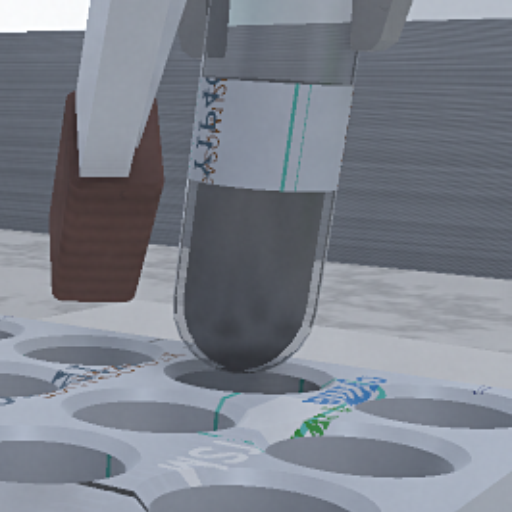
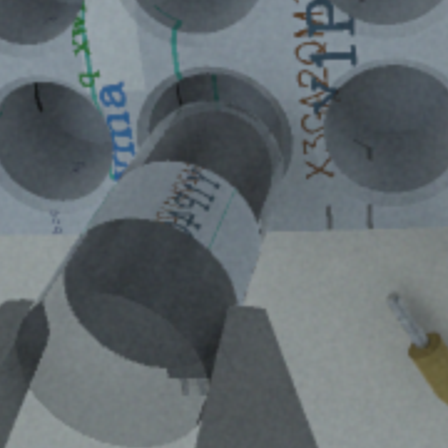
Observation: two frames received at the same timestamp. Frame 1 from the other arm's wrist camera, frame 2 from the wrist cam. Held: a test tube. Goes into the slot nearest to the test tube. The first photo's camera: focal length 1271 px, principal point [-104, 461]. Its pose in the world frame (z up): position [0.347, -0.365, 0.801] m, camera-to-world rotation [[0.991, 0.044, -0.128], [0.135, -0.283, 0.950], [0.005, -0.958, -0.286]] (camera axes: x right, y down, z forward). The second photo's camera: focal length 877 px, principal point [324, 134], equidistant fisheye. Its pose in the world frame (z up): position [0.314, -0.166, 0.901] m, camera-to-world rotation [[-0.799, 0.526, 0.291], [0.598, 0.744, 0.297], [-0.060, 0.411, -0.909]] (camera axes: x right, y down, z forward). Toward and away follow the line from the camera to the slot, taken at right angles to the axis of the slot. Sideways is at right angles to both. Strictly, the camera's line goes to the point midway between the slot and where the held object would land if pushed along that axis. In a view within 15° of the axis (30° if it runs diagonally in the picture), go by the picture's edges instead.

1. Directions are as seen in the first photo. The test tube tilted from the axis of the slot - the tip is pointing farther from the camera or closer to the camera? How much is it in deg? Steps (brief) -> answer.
If it were straight, the test tube would be seen about 78° from end-on
It's seen about 77° from end-on
Its tail end leans 78 - 77 = 1° closer to the camera, so its tip points farther from the camera
Final answer: 1° farther
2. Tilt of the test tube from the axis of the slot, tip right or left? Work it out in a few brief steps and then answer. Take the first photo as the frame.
Tip at [234, 370]
50 mm back along its center line: [274, 93]
If it were straight, that would be at [258, 92]
The difference has a component of 16.1 px right
At about 5.93 px/mm, that's 16.1 / 5.93 = 2.7 mm
Its tail end leans asin(2.7 / 50) = 3° that way, so its tip points left
Final answer: left
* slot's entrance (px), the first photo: [248, 374]
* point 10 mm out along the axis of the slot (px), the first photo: [252, 321]
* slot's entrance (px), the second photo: [213, 141]
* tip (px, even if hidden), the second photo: [227, 142]
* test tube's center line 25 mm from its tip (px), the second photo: [194, 205]
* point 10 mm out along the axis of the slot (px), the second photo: [203, 164]
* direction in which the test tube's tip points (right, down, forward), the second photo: [0.12, -0.41, 0.90]
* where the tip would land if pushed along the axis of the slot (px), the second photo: [227, 141]
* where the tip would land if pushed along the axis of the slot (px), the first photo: [234, 372]
